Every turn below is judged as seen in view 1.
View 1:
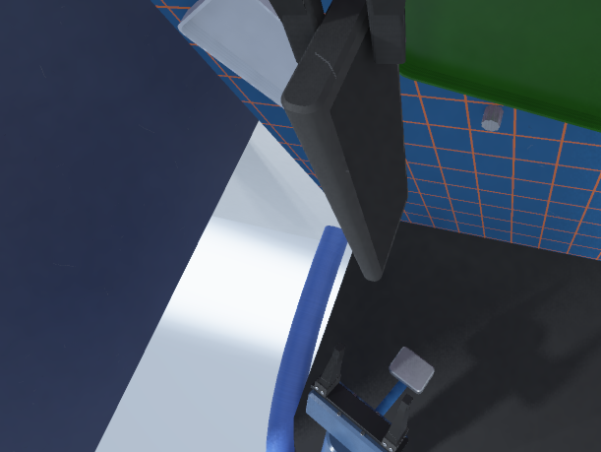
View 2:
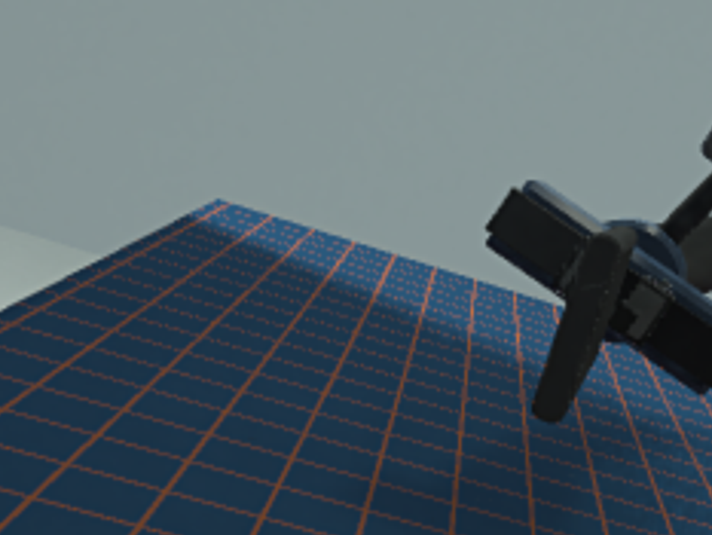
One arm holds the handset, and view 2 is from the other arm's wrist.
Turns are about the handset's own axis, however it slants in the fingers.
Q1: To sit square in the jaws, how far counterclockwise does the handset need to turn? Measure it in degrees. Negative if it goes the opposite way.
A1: 16
